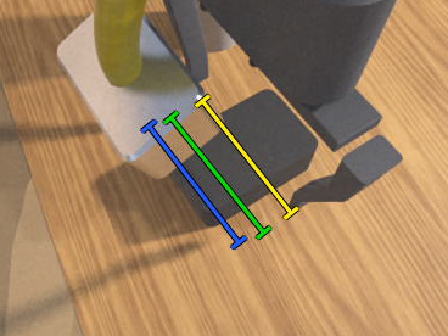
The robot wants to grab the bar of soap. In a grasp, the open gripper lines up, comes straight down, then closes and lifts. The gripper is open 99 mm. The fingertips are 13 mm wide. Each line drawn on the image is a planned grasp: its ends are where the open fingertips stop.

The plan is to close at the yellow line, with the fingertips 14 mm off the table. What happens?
It's held firmly, and lifts cleanly.
